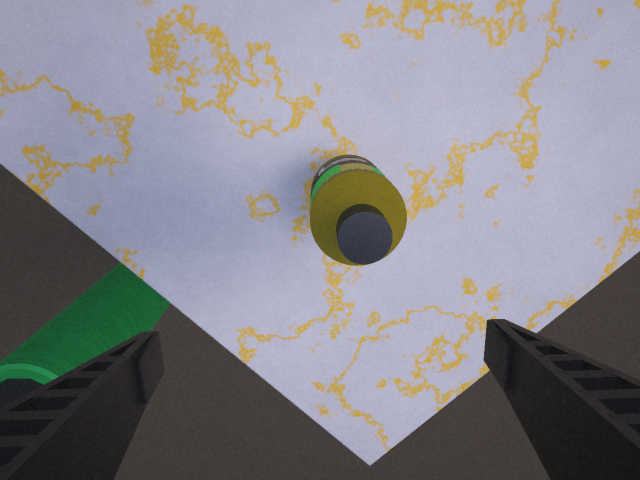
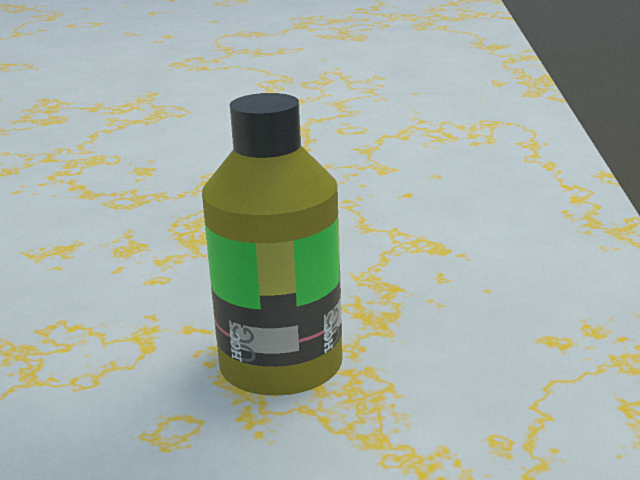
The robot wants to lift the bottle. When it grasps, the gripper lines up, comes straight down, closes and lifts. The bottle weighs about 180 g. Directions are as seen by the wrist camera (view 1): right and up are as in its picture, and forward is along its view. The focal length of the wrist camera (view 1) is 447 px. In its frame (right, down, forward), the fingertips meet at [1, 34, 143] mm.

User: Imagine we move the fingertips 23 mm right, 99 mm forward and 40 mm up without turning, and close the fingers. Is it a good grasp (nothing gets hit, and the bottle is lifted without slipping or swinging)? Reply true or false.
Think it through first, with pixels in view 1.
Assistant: Open fingertips: [270, 232] and [460, 225]
Their height above the table: 107 mm
Way in: clear.
The fingers overlap it by 16 mm from their tips.
Width at the pads: 27 mm
Once gripped, the pads press on it head-on.
Weight: about 180 g
Center of mass: [353, 206], 0 mm horizontally from the middle of where it's gripped
The pads can hold that.
Answer: true

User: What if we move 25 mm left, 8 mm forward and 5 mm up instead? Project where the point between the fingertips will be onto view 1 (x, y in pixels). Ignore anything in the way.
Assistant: [250, 324]

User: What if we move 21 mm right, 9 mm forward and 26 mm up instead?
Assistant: [384, 264]
